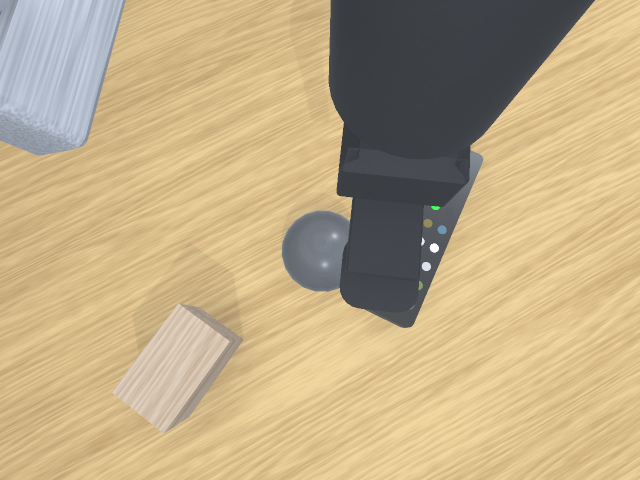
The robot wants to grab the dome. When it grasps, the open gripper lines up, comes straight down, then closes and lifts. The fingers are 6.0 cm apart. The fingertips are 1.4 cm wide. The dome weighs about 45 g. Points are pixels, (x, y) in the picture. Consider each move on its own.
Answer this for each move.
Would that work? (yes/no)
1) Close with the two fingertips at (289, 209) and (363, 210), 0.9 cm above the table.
no
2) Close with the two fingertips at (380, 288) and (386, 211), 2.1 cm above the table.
no
